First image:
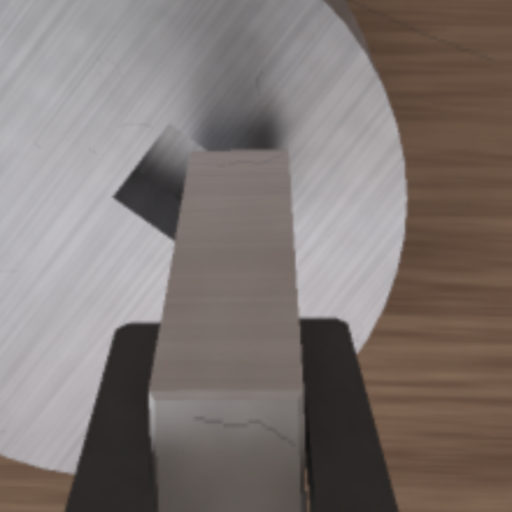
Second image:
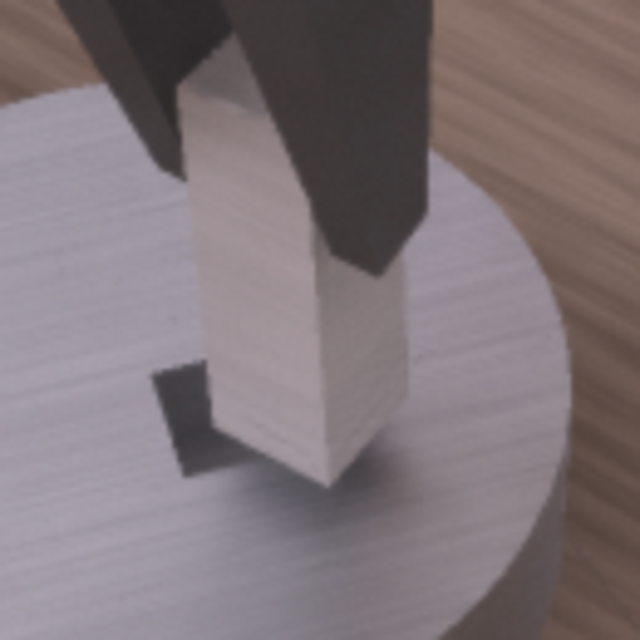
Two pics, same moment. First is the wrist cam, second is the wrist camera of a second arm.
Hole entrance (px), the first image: (179, 188)
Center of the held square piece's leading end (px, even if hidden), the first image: (241, 196)
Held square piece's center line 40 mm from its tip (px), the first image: (229, 446)
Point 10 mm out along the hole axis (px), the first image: (173, 231)
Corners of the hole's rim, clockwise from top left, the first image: (168, 123), (246, 178), (189, 252), (112, 197)
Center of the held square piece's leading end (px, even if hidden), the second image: (312, 414)
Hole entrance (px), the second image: (234, 408)
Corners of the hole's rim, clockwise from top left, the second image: (149, 373), (282, 340), (321, 444), (183, 479)
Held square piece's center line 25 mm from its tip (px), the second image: (298, 218)
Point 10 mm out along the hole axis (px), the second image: (228, 337)
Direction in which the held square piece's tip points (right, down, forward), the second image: [0.04, 0.72, 0.69]
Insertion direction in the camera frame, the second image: [0.03, 0.70, 0.72]
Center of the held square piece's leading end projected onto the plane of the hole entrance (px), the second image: (313, 441)
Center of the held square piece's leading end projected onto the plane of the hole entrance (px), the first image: (241, 180)
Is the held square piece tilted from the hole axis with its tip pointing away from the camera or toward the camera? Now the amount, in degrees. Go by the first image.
Away, 1°
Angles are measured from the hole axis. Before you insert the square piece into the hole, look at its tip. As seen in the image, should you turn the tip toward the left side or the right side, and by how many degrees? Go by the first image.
The left side, 2 degrees
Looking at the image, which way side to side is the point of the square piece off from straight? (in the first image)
Right
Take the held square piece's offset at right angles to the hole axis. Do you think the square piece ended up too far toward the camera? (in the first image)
Yes
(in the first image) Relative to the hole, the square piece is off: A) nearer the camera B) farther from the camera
A
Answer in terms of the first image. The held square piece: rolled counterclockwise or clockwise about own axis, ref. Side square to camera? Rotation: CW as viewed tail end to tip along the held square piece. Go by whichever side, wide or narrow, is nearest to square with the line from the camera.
Counterclockwise
